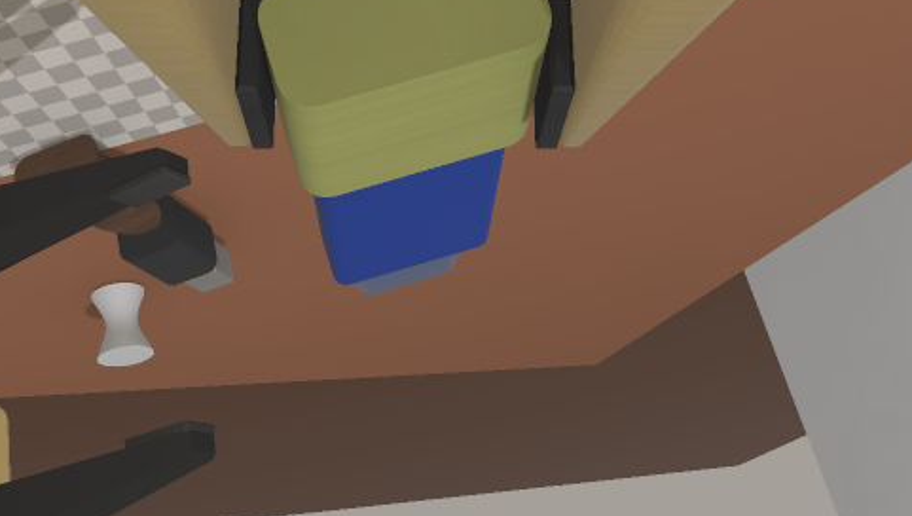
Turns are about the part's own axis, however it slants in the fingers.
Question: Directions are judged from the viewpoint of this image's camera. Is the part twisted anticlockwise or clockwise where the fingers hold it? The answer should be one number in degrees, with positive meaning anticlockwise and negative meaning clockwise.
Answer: 17
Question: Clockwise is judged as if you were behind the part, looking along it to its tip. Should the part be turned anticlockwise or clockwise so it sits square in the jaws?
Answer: clockwise
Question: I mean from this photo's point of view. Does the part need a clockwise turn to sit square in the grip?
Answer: yes
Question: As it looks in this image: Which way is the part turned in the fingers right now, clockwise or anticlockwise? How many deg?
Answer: 17° anticlockwise
